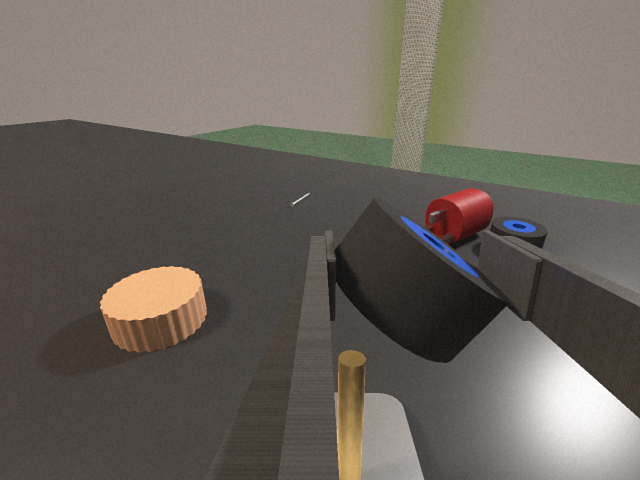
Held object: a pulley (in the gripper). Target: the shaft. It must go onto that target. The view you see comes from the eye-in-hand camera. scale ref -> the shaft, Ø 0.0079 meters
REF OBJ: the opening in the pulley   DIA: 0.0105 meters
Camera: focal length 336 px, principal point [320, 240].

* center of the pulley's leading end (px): [389, 302]
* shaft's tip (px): [352, 358]
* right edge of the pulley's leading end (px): [449, 346]
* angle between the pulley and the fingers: 87 degrees
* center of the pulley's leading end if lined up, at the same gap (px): [353, 303]
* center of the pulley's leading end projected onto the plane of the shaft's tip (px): [385, 357]

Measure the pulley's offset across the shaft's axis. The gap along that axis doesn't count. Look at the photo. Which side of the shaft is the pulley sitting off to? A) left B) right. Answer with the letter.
B

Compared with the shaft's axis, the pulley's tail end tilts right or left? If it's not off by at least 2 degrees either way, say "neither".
right

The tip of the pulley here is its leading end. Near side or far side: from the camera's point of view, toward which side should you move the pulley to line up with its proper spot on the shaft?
Near side

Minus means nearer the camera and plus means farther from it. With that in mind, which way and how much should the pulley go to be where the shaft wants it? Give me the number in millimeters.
-2.0 mm
